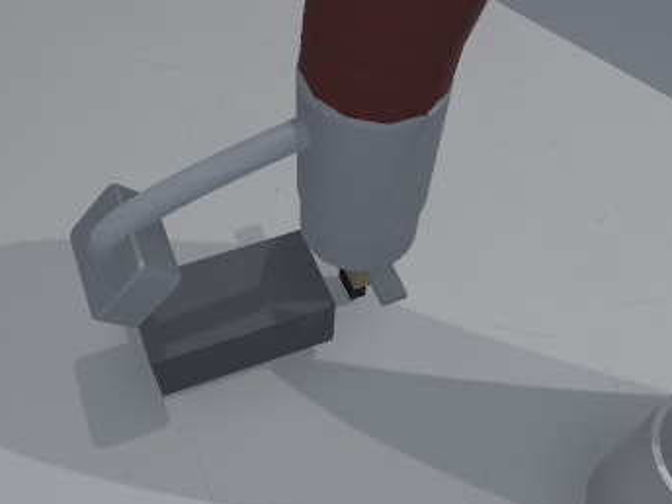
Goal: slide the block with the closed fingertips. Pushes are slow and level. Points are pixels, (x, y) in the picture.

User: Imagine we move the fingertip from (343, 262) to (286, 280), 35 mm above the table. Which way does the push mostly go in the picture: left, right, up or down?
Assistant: left

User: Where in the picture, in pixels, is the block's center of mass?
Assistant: (232, 311)

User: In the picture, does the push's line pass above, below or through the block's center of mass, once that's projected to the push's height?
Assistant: Through it

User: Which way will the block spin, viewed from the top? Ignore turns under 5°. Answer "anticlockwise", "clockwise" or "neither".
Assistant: neither
